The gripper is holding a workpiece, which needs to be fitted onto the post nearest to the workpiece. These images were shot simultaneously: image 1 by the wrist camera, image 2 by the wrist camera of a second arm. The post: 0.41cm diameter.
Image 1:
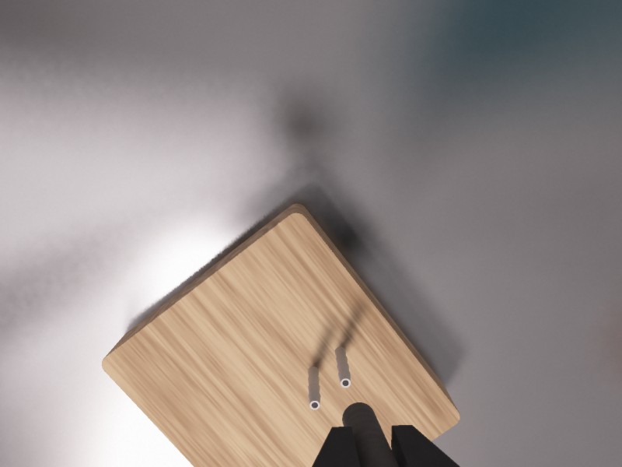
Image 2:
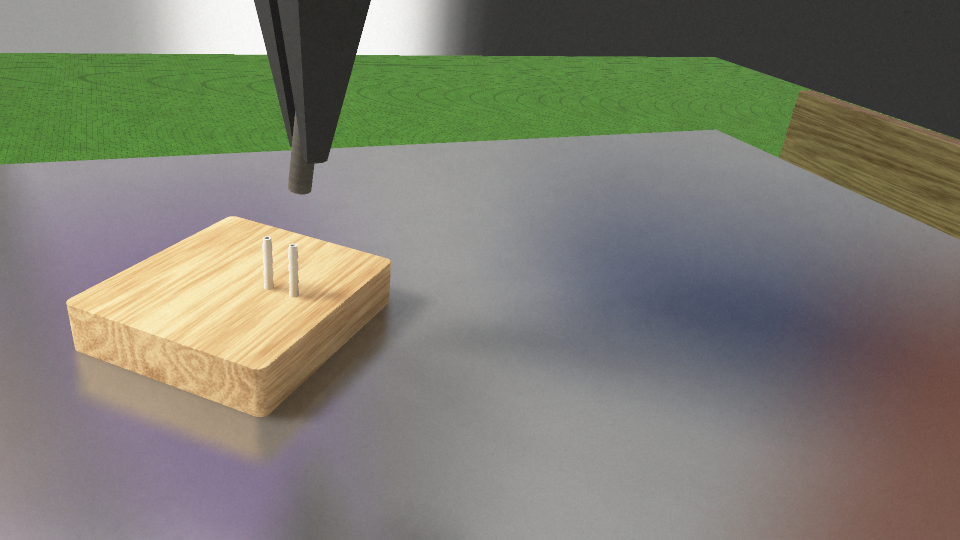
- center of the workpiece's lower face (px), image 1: (358, 417)
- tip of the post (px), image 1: (345, 383)
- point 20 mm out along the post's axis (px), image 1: (351, 418)
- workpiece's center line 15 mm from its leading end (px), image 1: (369, 447)
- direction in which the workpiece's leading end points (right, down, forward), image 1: [-0.08, -0.10, 0.99]
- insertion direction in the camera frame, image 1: [-0.02, -0.20, 0.98]
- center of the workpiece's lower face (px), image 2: (299, 189)
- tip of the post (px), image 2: (293, 245)
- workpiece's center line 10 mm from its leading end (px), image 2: (302, 165)
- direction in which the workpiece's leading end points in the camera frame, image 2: [-0.21, 0.86, 0.46]
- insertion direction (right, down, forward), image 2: [-0.10, 0.88, 0.46]
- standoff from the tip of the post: 23.9 mm
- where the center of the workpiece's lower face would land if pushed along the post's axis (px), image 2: (300, 245)
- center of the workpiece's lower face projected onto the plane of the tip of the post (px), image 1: (350, 375)

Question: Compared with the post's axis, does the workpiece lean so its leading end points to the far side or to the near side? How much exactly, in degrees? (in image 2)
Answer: 1.9° to the far side

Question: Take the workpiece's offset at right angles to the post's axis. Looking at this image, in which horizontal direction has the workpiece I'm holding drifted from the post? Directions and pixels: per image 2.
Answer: To the right.

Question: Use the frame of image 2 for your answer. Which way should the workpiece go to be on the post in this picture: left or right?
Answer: left

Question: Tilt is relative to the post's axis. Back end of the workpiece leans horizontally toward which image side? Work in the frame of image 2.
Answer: Right

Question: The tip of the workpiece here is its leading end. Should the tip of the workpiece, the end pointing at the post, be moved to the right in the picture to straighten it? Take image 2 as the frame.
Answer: Yes

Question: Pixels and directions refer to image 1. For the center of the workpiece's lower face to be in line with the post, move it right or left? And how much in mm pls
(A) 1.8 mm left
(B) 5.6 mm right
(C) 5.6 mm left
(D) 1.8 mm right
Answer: A

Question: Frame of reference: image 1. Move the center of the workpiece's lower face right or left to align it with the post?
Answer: left
